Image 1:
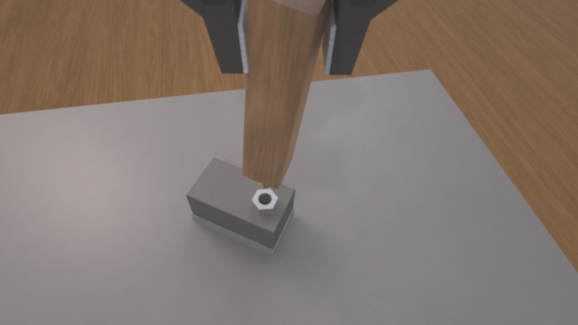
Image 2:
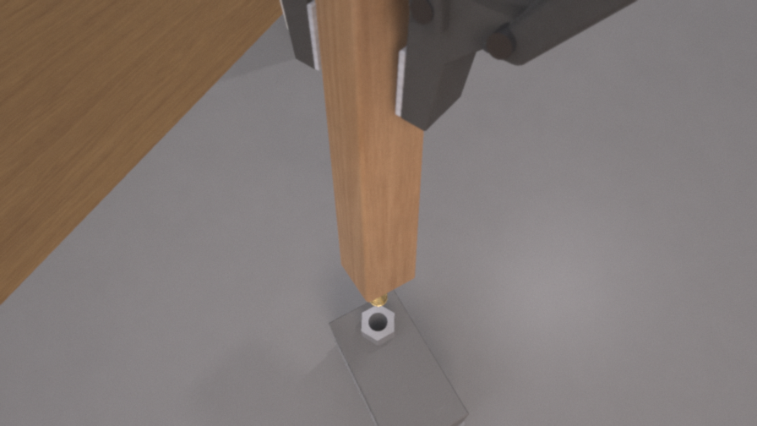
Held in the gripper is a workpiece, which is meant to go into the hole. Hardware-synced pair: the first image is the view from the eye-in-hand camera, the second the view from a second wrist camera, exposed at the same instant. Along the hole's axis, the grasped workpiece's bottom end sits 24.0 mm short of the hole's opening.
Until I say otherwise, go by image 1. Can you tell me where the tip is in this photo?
[265, 182]

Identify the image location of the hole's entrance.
[264, 198]

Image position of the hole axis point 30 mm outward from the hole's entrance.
[265, 173]

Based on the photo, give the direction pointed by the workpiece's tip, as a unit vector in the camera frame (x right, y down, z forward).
[-0.12, 0.46, 0.88]

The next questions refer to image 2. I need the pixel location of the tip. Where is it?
[378, 298]

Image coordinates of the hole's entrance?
[377, 321]

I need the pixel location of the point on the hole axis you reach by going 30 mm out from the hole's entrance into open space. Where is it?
[374, 297]

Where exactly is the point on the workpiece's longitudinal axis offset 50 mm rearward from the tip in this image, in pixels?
[376, 222]

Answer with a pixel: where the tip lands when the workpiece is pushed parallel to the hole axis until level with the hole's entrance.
[380, 318]

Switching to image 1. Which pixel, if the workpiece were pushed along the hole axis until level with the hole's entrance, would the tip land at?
[265, 201]

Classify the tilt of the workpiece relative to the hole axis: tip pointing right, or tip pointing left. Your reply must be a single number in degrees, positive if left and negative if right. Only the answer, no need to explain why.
3

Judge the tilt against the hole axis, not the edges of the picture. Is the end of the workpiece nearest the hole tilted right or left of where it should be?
left

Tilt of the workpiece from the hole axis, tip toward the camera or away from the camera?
Away

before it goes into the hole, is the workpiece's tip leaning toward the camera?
no

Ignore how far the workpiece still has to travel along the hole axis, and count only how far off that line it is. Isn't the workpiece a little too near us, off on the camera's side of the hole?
Yes

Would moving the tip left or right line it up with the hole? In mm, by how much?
0.0 mm
